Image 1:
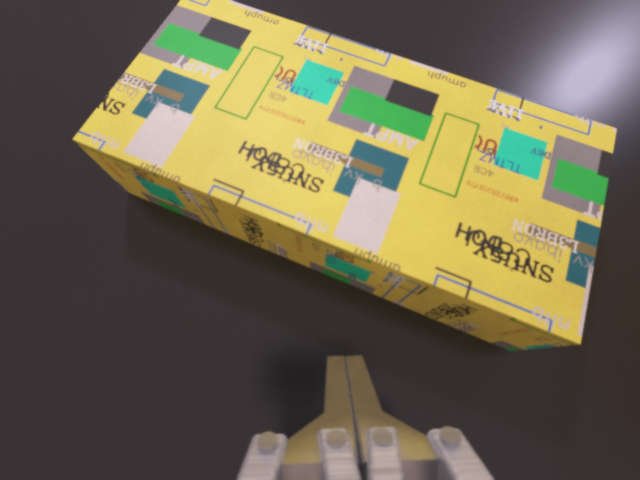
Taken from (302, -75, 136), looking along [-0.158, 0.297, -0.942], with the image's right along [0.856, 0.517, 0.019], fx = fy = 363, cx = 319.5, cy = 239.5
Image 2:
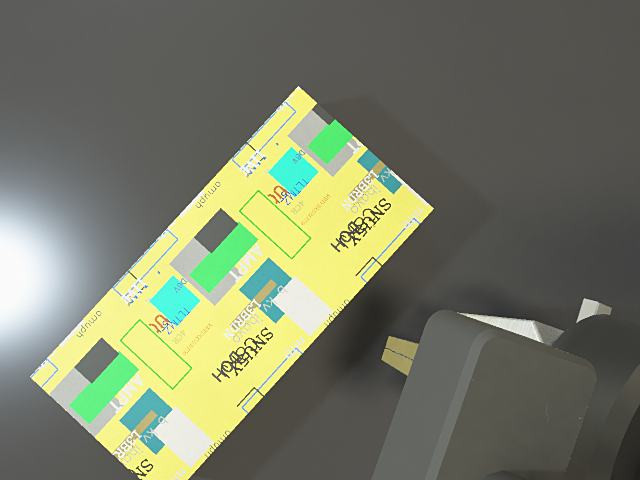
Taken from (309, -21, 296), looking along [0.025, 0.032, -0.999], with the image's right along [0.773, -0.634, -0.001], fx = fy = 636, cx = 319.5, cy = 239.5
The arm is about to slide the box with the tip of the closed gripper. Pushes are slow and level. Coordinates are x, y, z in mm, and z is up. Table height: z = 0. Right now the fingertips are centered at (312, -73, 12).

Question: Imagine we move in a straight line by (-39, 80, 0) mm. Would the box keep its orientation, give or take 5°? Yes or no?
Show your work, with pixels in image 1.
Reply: The push goes from (344, 383) to (359, 145).
In image 1, it goes mostly up.
The center of mass is at (346, 163). Projected to the push's height, it's at (344, 172).
The push's line passes right of the center of mass.
Pushing up, right of the center of mass, turns it counterclockwise.
Answer: No
